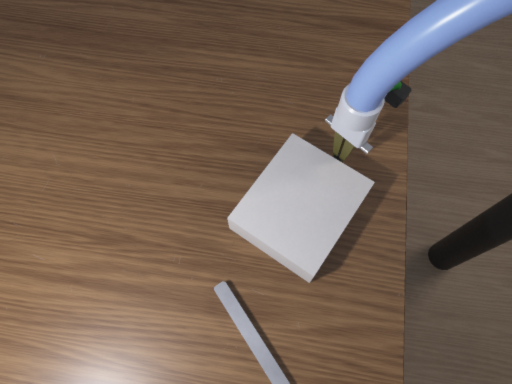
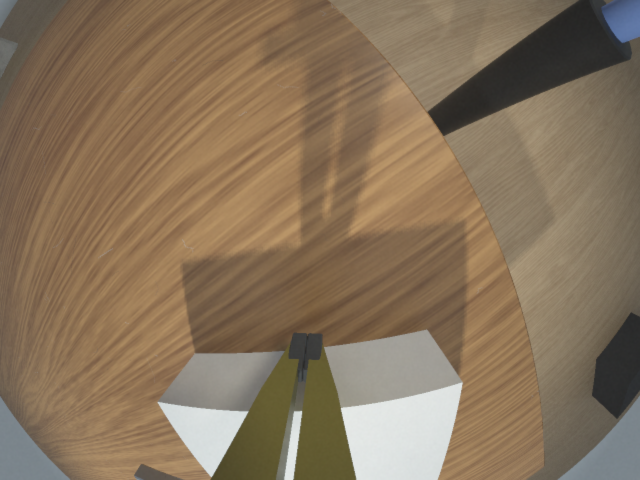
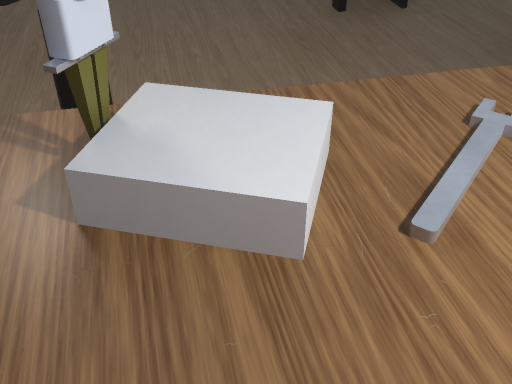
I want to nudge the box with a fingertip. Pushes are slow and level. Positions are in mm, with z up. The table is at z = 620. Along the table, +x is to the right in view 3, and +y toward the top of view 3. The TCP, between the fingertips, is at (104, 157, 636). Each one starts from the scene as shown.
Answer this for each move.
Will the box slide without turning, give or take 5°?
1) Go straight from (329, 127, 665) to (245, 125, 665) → Yes.
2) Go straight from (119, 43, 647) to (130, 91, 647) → No.
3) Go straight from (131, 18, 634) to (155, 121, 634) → No.
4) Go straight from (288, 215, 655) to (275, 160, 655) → No.
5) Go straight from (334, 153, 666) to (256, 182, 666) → No.
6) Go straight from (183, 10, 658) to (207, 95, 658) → Yes.
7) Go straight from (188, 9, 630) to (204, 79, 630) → Yes.
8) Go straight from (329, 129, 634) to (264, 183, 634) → No.
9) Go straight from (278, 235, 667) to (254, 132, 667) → No.
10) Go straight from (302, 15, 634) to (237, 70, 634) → No.
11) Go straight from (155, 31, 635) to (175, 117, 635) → No.
